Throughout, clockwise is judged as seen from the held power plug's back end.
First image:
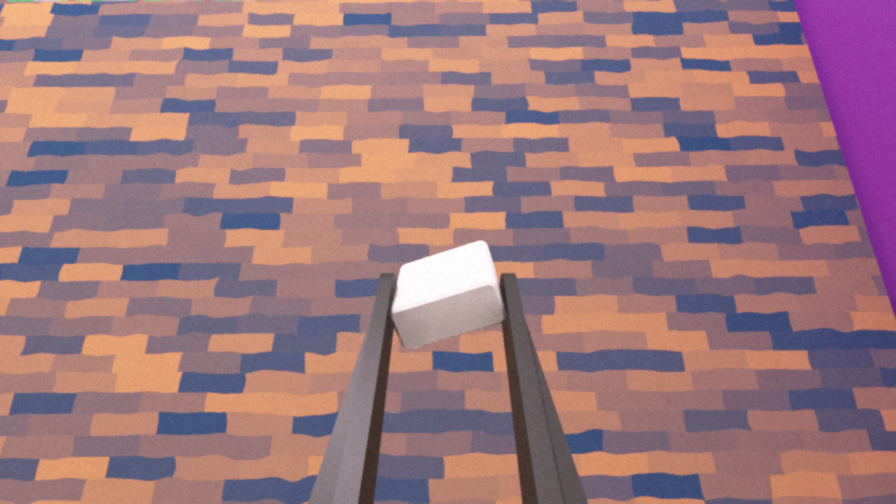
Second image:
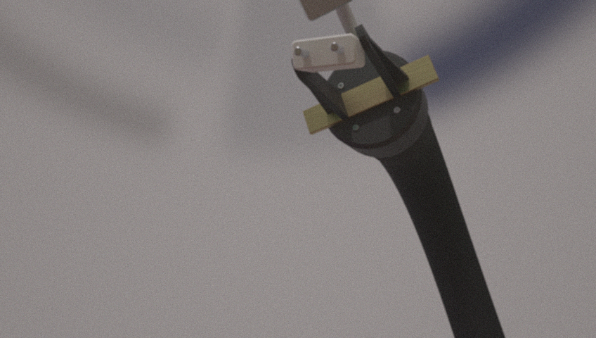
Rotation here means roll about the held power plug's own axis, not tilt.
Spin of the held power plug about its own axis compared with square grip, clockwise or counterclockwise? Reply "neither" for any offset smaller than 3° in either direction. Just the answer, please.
counterclockwise

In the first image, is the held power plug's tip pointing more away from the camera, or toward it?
away
